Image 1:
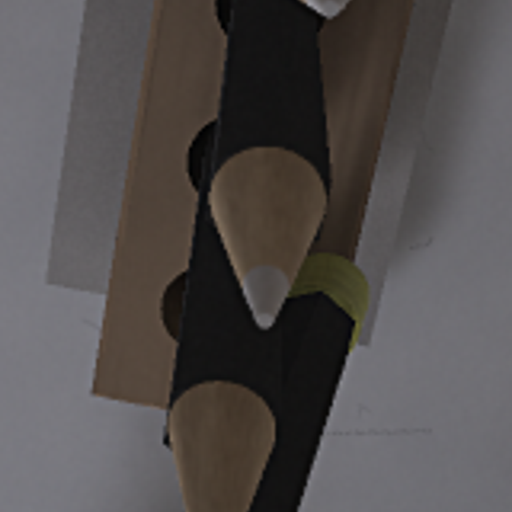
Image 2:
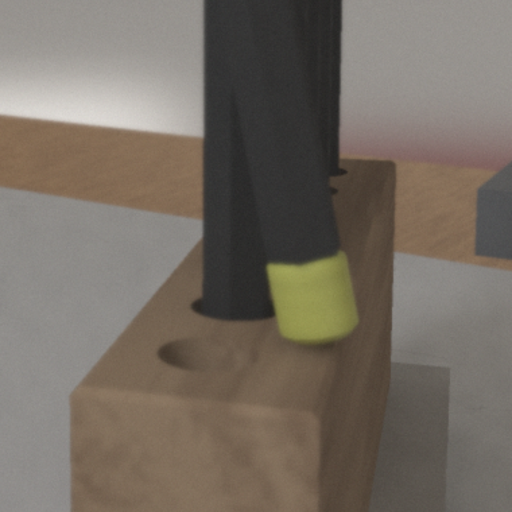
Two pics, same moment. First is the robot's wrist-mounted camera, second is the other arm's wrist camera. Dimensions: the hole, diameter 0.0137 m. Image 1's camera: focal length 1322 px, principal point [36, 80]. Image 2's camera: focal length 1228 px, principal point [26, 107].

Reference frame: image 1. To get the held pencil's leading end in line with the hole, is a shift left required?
yes

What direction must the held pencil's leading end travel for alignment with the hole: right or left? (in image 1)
left

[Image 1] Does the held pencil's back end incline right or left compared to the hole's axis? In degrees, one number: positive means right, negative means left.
-12

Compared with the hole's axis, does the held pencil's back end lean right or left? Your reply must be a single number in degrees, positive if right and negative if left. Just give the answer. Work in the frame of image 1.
-12

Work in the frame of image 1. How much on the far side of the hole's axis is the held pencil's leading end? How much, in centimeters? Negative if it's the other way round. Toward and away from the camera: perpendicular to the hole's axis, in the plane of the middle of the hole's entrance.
-0.5

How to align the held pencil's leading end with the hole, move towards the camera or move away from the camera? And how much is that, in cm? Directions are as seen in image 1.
away, 0.5 cm
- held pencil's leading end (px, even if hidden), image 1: [329, 287]
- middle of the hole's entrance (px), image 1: [212, 311]
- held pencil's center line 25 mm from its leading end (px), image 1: [291, 386]
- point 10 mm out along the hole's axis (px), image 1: [208, 349]
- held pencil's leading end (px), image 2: [320, 332]
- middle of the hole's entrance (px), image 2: [207, 354]
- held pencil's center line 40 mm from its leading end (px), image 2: [264, 47]
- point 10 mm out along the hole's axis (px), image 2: [208, 282]
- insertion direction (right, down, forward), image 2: [0.02, 0.99, 0.15]
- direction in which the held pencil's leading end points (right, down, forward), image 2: [0.21, 0.97, 0.11]
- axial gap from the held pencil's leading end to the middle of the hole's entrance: 0.2 cm
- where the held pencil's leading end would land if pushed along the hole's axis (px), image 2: [319, 345]
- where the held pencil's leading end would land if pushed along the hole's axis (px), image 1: [328, 280]

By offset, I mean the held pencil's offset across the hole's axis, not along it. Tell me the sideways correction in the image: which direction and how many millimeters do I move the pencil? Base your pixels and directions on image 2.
Left, 15 mm

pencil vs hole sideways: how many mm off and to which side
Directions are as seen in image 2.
15 mm, right
